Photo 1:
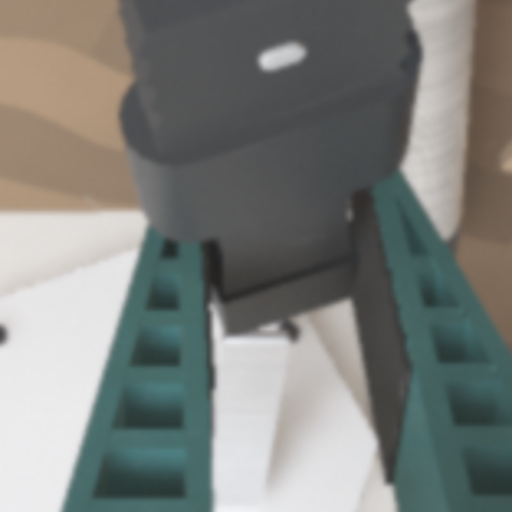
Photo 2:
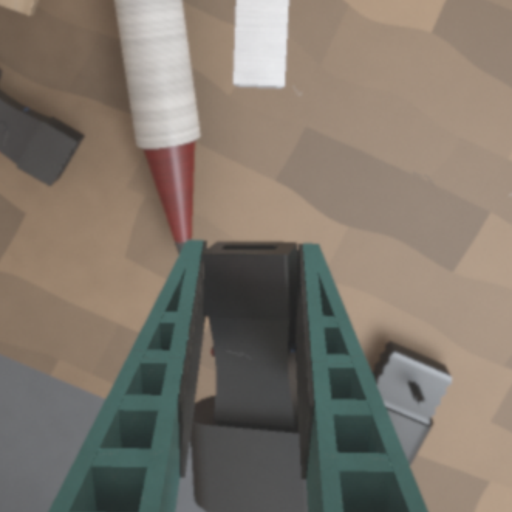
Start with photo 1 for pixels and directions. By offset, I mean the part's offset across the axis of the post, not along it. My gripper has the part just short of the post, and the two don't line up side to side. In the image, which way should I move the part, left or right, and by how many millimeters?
Left, 2.1 mm
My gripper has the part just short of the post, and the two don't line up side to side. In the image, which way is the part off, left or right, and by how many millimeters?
Right, 2.1 mm
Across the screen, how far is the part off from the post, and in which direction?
2.1 mm to the right
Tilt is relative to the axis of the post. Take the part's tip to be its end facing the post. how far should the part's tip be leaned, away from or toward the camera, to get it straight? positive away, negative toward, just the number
-8.9°
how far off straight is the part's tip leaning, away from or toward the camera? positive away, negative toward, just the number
+8.9°
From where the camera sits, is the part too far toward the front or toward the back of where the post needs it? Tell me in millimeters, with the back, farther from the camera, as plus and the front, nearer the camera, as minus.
-8.7 mm
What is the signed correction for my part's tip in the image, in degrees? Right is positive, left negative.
-4.3°
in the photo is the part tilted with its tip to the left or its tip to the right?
right
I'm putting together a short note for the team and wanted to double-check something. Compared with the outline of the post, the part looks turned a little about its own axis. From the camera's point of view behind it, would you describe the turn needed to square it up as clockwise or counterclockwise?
Clockwise
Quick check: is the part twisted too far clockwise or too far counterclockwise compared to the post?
counterclockwise
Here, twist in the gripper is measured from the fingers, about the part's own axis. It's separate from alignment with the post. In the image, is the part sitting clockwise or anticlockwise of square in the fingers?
anticlockwise
